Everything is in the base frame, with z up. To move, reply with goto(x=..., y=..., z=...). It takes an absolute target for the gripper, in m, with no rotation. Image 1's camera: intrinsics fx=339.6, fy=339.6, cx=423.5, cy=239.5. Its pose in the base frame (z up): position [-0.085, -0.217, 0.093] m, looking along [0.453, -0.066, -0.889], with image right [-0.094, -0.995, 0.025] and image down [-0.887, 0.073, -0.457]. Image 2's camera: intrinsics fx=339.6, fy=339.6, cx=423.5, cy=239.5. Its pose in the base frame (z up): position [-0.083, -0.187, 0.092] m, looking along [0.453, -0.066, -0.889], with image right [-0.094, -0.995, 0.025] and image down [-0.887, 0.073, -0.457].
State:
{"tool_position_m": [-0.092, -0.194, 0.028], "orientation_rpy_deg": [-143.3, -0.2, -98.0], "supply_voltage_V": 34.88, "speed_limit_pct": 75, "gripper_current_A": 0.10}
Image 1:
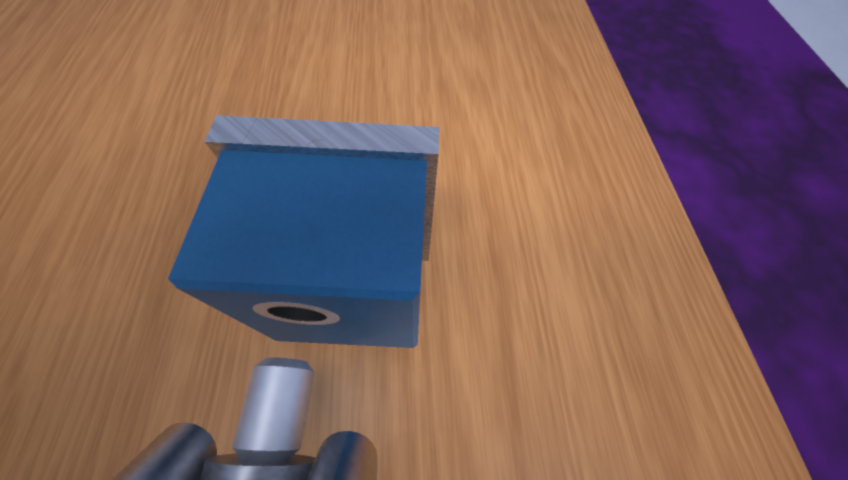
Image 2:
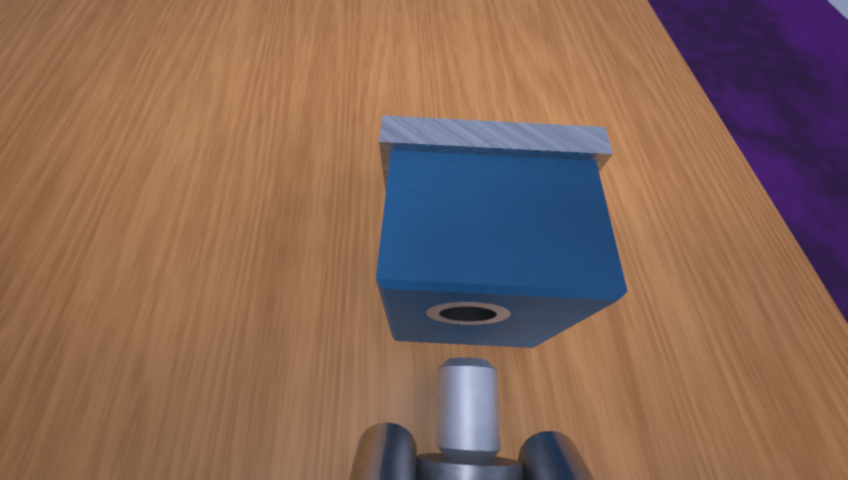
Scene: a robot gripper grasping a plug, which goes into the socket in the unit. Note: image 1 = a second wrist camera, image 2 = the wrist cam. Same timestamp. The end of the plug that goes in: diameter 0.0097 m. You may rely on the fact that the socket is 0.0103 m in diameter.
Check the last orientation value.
[-143.3, -0.2, -98.0]
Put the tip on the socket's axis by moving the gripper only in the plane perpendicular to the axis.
goto(x=-0.092, y=-0.194, z=0.028)
